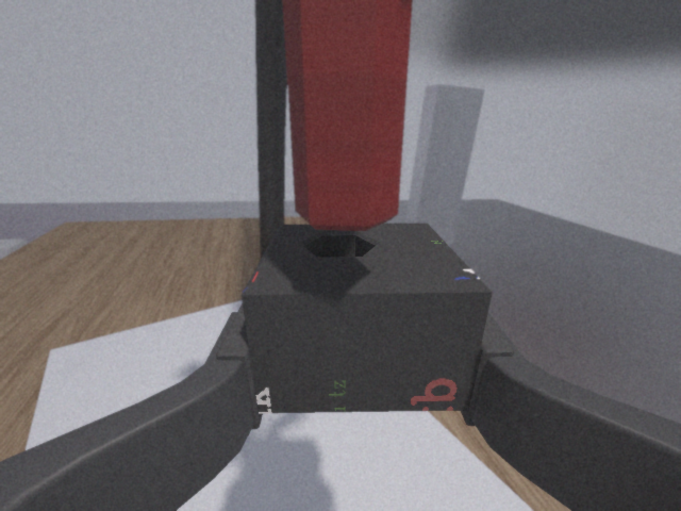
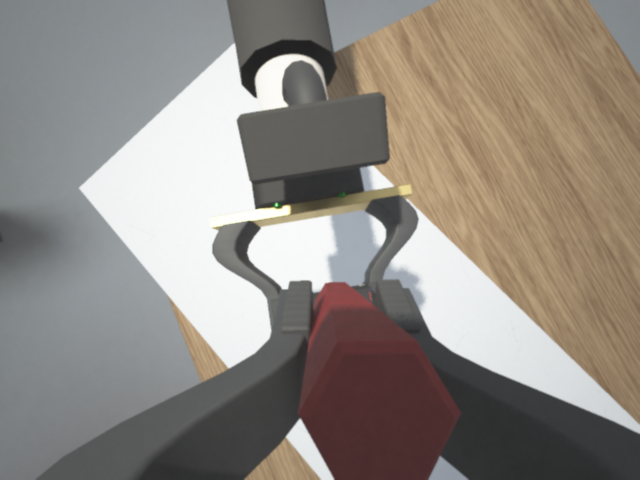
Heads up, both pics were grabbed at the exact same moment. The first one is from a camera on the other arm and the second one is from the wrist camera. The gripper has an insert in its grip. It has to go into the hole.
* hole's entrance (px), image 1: [339, 242]
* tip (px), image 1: [345, 218]
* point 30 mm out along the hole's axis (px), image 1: [338, 98]
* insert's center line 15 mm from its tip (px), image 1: [345, 116]
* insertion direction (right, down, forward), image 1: [0.01, 0.92, 0.38]
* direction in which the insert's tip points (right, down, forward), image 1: [0.01, 0.93, 0.36]
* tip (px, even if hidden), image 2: [335, 299]
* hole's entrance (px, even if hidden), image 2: [343, 339]
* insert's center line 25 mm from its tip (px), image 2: [339, 309]
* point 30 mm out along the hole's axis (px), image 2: [349, 361]
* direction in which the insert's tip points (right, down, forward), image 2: [0.01, 0.09, 1.00]
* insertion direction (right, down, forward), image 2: [0.01, 0.12, 0.99]
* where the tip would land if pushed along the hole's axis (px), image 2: [334, 296]
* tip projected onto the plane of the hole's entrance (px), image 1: [345, 282]

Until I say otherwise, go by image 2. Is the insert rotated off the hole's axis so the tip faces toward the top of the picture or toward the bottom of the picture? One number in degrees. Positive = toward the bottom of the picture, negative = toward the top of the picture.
-1

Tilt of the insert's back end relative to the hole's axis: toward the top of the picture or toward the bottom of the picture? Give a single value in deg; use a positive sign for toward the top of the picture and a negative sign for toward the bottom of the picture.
-1

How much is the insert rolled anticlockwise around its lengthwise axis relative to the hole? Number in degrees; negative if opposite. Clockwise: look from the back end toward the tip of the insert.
-9

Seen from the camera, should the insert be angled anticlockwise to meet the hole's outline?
Yes

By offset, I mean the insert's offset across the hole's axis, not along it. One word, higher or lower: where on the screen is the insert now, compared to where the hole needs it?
higher

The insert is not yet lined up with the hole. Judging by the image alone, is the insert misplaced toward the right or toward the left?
Toward the left

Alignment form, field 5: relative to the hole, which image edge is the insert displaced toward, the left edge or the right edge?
Left edge
